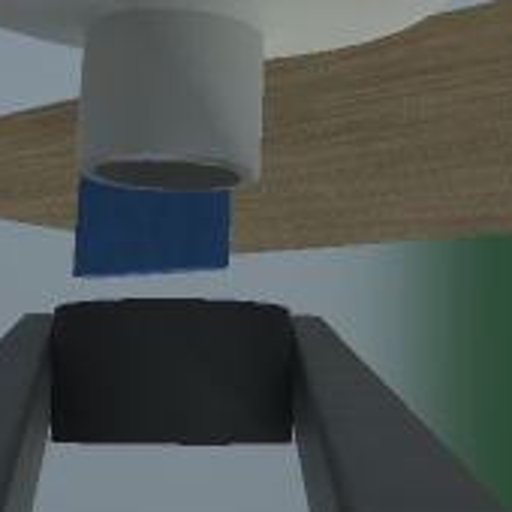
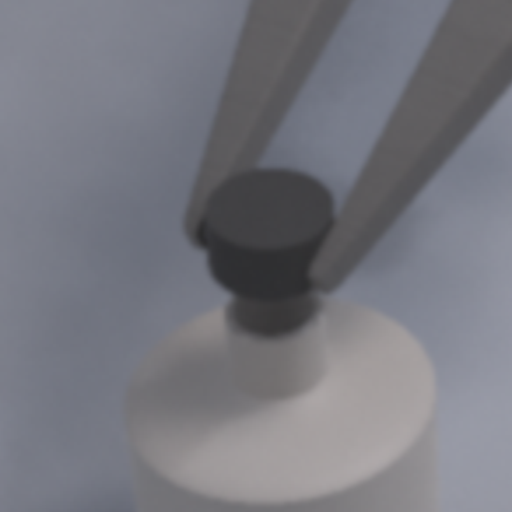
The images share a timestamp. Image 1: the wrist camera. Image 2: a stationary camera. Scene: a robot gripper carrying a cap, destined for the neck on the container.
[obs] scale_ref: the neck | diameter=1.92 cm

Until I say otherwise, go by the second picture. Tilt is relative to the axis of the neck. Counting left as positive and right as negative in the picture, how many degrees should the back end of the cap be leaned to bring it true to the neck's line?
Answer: 2°

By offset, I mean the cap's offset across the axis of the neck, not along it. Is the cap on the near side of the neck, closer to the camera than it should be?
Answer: Yes

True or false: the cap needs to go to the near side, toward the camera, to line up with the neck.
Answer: False
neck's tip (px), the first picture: (167, 175)
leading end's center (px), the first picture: (172, 308)
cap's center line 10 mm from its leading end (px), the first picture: (171, 409)
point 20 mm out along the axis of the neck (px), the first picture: (156, 372)
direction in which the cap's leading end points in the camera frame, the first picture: [0.01, -0.97, 0.24]
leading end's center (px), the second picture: (272, 260)
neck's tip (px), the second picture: (274, 309)
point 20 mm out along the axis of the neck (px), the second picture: (267, 229)
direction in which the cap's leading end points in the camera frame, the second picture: [-0.10, 0.80, 0.59]
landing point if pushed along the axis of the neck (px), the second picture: (276, 314)
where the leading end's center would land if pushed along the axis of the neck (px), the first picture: (179, 178)
